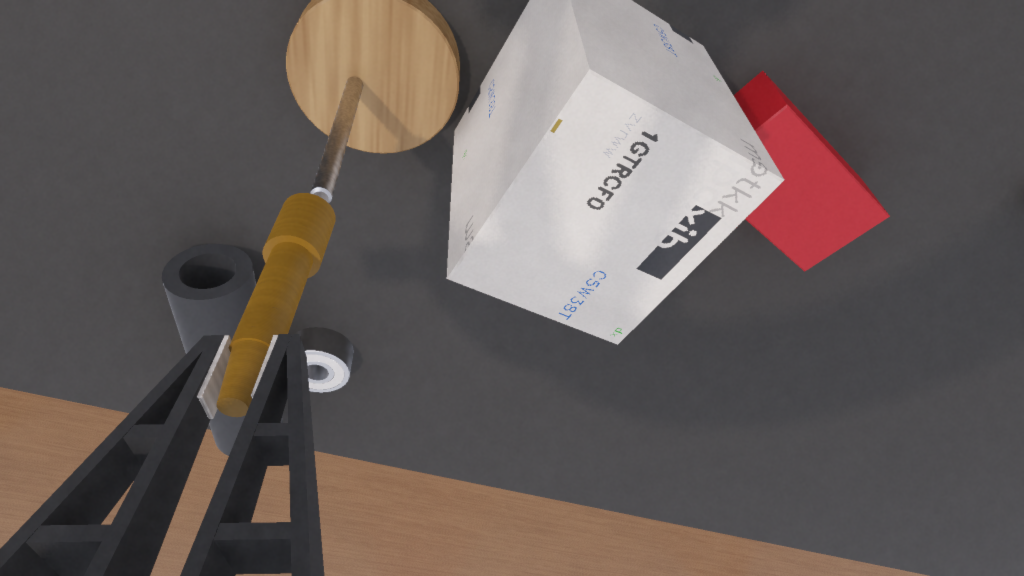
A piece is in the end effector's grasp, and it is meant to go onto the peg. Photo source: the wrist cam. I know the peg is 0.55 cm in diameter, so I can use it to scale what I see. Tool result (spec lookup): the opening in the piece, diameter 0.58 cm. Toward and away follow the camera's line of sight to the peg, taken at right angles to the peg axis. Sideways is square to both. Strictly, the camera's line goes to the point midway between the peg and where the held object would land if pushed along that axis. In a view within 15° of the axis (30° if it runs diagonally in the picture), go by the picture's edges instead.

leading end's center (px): (309, 214)
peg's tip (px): (320, 197)
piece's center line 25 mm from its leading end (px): (283, 278)
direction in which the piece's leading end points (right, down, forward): [-0.01, -0.66, 0.75]

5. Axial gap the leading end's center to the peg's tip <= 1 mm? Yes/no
no
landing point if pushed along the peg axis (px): (314, 197)

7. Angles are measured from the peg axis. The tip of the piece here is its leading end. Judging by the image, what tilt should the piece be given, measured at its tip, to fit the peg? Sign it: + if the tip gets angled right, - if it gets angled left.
-2°

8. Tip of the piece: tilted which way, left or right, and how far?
2° to the right

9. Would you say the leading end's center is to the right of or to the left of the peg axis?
left

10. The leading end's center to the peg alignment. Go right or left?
right

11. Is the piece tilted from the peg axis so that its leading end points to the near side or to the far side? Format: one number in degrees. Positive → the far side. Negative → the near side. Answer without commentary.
2

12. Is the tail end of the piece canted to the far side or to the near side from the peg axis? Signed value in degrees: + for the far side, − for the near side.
-2
